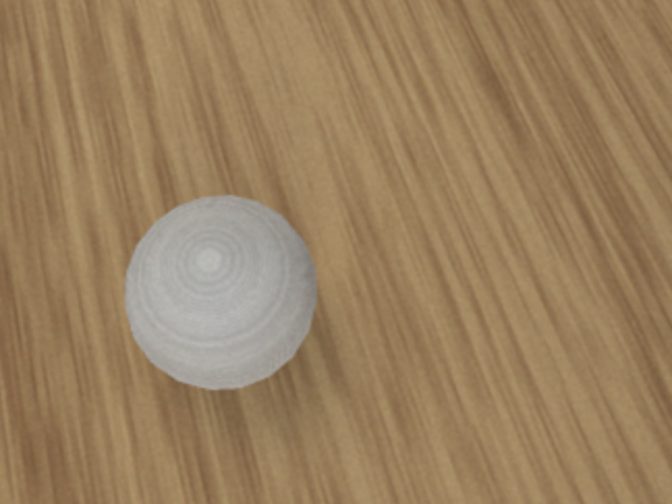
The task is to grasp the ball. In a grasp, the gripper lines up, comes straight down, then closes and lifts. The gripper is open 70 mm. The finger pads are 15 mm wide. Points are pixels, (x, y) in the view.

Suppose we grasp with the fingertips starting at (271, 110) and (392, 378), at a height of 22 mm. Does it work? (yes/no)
no
